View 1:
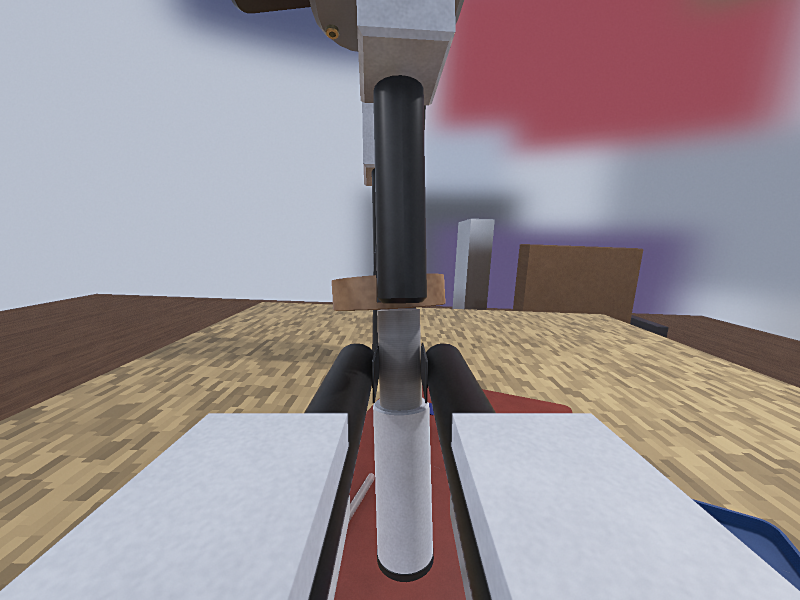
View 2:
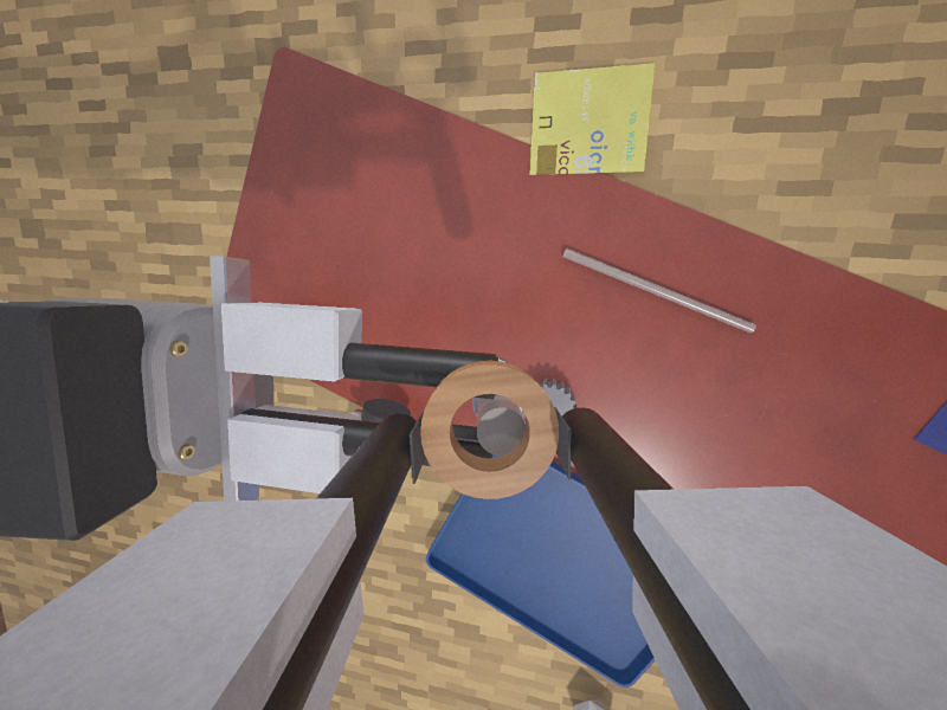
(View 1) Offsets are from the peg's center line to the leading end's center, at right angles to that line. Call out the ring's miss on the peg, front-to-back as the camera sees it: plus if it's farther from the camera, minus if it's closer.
-3.8 mm
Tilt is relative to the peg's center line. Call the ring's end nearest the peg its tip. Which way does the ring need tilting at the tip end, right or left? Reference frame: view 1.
Left
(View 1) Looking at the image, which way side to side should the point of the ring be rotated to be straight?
Left
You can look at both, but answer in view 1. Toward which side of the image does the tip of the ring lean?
Right
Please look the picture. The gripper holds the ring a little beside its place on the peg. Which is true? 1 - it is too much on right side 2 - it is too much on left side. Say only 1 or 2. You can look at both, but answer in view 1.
2
